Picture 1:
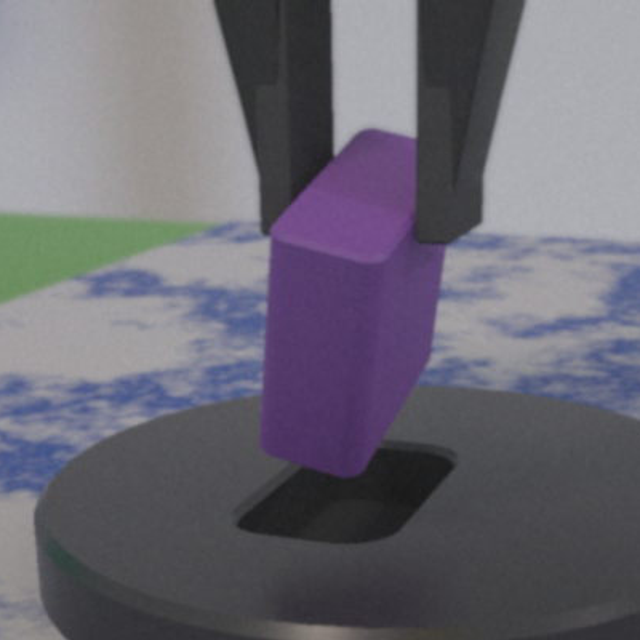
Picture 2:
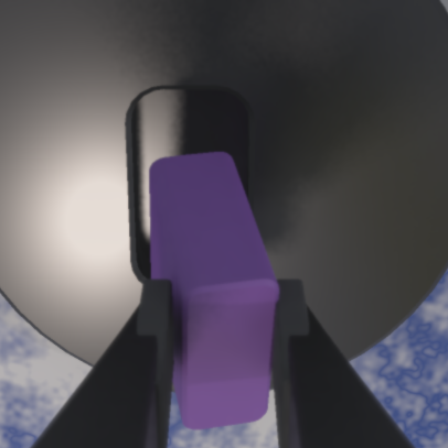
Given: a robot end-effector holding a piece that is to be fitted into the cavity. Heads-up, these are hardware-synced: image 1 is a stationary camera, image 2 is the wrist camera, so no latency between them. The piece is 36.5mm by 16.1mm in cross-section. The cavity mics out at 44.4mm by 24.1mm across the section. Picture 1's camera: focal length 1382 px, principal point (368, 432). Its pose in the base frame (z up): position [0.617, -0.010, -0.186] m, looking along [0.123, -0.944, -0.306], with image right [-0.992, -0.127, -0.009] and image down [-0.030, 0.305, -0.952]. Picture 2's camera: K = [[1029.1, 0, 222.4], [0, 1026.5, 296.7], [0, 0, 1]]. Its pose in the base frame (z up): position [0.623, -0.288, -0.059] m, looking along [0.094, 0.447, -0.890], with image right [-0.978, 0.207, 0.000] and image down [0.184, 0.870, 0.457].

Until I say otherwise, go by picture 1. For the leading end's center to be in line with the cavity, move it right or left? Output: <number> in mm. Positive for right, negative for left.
0.3
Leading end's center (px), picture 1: (348, 401)
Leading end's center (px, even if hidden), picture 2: (189, 227)
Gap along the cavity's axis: 14.1 mm
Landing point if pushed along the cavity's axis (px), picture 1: (349, 487)
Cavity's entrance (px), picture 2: (190, 195)
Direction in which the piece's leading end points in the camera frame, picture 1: [-0.09, 0.79, 0.61]
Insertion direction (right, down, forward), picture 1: [0.01, 0.95, 0.31]
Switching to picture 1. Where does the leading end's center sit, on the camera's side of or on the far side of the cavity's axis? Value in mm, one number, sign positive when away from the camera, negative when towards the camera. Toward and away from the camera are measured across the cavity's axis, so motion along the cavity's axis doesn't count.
-1.2
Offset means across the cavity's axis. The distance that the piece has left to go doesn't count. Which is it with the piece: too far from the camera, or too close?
Too close to the camera, 1.2 mm.
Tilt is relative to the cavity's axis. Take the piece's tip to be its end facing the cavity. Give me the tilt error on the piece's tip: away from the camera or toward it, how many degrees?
Away from the camera, 20°
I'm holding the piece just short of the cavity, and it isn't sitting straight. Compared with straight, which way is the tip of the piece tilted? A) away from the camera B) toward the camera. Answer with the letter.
A
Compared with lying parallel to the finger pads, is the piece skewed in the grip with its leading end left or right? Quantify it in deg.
Left, 12°
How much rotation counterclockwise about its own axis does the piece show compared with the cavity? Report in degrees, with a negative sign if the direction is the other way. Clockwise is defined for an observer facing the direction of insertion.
0
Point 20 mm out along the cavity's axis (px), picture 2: (188, 233)
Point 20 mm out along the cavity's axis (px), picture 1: (349, 361)
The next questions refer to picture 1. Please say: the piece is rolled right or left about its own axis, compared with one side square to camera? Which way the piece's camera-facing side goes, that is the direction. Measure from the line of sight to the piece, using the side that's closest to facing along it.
Left
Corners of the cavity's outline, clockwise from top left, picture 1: (221, 526), (330, 436), (463, 449), (377, 546)
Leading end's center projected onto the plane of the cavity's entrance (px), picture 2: (191, 200)
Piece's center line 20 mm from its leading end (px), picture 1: (360, 290)
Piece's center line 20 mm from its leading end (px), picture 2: (209, 296)
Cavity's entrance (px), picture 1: (351, 485)
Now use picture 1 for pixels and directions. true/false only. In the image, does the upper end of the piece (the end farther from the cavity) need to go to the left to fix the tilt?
true
